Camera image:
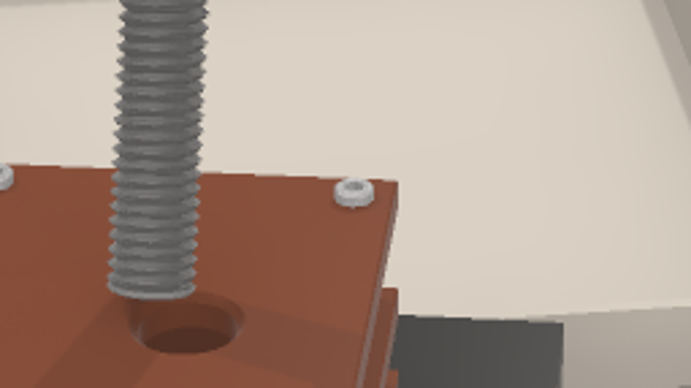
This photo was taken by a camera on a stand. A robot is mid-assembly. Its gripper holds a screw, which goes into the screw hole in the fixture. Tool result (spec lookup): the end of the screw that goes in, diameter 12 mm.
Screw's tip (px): (151, 289)
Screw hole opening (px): (187, 322)
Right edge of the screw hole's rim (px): (237, 319)
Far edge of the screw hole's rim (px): (185, 295)
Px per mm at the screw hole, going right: 7.6
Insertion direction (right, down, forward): [0.04, 0.83, 0.56]
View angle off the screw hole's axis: 57.4 deg
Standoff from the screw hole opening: 2.2 mm
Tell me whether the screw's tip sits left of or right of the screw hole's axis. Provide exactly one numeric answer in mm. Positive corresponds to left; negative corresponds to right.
+4.5
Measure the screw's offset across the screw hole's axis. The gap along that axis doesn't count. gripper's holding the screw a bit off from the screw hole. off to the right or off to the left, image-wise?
to the left
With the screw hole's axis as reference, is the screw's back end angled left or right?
Right
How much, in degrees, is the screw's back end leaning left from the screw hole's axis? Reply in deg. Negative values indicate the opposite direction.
-5.8
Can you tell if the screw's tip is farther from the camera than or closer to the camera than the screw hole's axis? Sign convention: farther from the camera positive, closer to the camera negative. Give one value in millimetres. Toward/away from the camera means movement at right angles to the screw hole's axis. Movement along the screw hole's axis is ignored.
+5.0
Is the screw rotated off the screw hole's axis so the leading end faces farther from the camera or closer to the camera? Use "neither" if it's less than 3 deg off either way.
Closer
